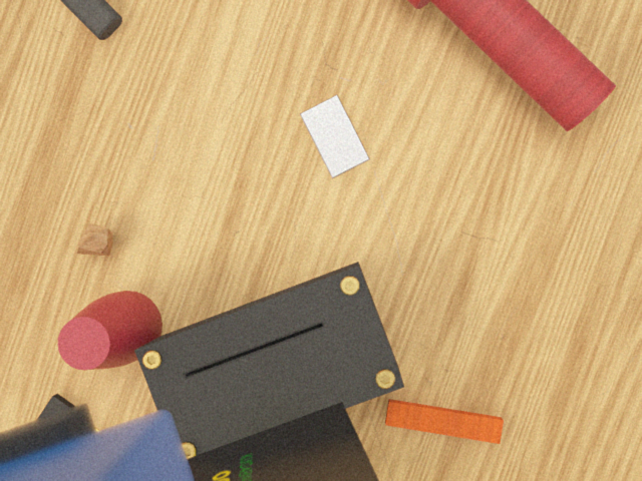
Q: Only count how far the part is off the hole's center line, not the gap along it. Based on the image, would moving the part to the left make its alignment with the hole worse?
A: No

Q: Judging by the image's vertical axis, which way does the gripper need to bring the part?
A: Up

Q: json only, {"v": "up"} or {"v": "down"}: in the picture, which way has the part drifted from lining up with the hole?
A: {"v": "down"}

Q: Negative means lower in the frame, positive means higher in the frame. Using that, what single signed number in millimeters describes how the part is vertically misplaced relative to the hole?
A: -19.0 mm

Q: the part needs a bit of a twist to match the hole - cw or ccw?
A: ccw

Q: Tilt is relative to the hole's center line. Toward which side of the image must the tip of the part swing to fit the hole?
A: Right

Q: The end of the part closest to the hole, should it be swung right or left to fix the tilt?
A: It should be swung right.

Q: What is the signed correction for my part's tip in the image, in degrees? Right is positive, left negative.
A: 9°
